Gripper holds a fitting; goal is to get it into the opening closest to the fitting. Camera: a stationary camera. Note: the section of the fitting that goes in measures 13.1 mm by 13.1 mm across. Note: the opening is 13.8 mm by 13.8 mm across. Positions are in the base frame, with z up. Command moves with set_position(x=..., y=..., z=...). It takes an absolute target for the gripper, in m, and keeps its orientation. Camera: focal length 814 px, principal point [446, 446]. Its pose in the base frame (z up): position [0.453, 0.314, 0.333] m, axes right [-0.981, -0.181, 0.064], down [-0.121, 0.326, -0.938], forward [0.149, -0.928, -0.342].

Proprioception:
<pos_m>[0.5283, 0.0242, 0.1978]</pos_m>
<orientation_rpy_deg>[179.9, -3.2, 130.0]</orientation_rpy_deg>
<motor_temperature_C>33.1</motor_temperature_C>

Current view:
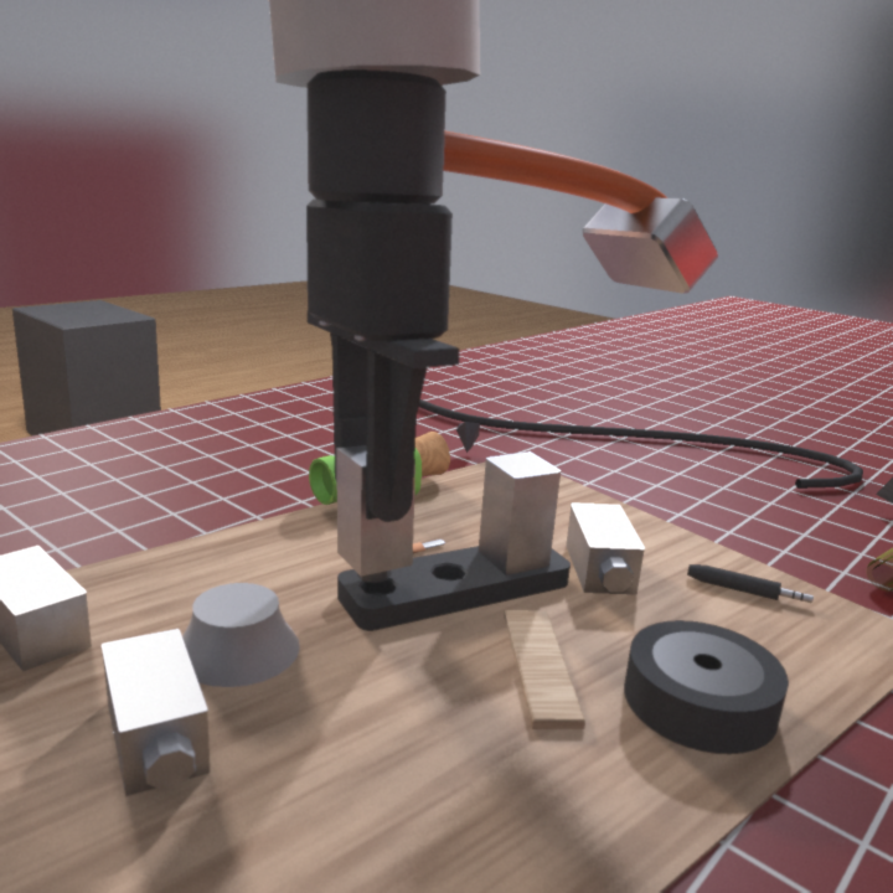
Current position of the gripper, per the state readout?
[0.5283, 0.0242, 0.1978]
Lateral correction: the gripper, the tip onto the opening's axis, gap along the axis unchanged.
set_position(x=0.5258, y=0.0262, z=0.1978)
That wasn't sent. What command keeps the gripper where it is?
set_position(x=0.5283, y=0.0242, z=0.1978)
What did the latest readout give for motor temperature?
33.1 C
